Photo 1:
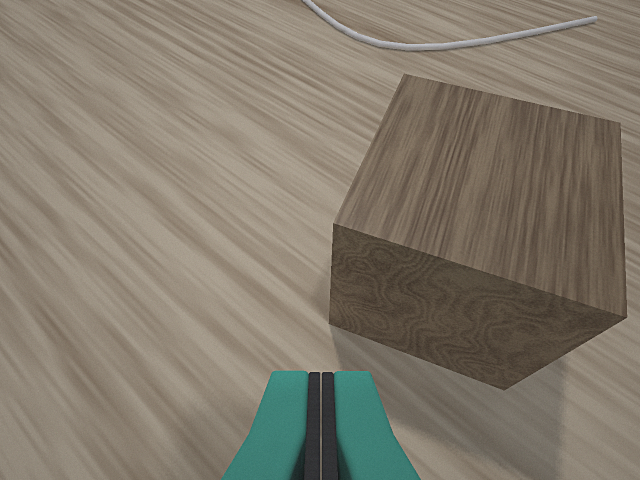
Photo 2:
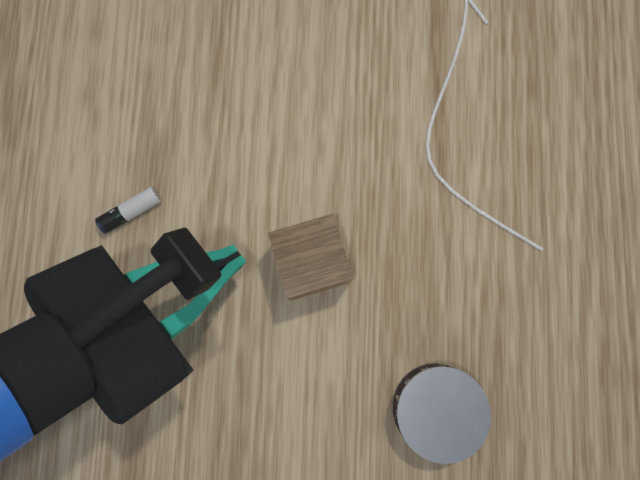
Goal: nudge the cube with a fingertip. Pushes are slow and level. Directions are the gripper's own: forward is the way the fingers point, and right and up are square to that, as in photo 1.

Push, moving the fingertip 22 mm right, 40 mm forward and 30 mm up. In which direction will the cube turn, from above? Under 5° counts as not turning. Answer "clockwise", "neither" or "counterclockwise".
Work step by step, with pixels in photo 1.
The push goes from (321, 402) to (398, 215).
In photo 1, it goes mostly up.
The center of mass is at (455, 236). Projected to the push's height, it's at (471, 204).
The push's line passes left of the center of mass.
Pushing up, left of the center of mass, turns it clockwise.
Answer: clockwise
